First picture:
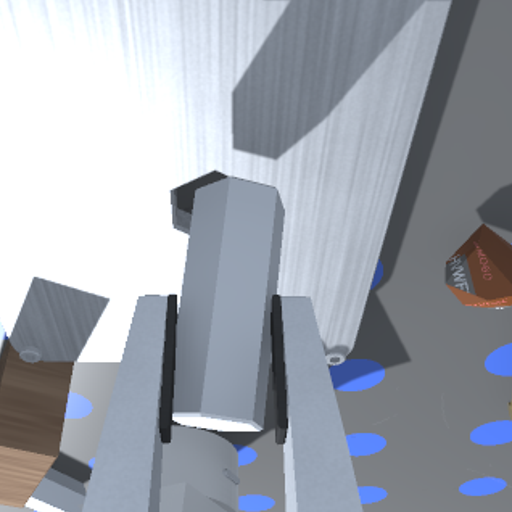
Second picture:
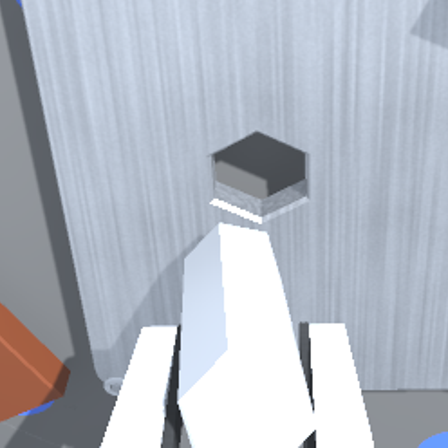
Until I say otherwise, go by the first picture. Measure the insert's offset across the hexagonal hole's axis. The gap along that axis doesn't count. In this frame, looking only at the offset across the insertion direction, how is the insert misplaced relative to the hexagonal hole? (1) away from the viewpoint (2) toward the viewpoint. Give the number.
2
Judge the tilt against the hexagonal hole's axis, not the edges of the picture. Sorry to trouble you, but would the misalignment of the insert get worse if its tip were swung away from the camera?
No
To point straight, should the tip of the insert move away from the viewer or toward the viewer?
away
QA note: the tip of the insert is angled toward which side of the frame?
Right
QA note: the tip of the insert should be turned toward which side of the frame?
Left
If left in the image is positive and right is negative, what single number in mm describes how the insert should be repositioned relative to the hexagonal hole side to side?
+6 mm
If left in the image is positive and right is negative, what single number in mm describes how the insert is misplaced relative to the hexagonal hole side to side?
-6 mm
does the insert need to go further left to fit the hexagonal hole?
yes
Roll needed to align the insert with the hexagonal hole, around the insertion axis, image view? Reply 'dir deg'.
cw 13
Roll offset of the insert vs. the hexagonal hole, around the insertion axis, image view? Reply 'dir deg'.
ccw 13
